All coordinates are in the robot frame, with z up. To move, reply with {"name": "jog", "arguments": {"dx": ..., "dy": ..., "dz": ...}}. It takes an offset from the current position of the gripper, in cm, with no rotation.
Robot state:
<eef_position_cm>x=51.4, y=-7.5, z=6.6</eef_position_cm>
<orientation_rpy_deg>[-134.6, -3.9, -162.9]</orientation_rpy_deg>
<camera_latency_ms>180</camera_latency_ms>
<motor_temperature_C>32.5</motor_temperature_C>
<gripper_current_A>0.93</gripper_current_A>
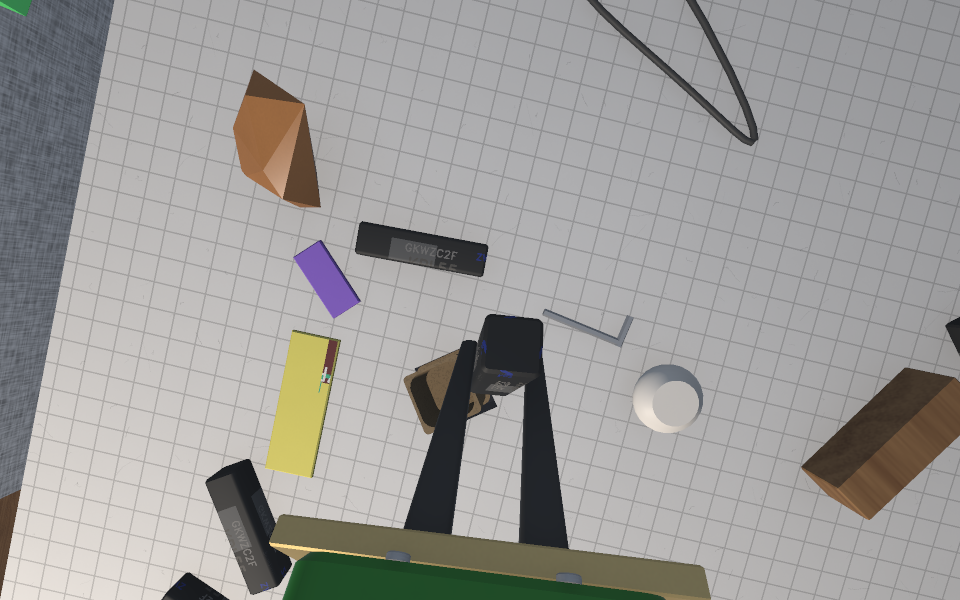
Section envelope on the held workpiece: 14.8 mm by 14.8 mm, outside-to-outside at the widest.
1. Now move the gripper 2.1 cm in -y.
{"name": "jog", "arguments": {"dx": 0.0, "dy": -2.1, "dz": 0.0}}
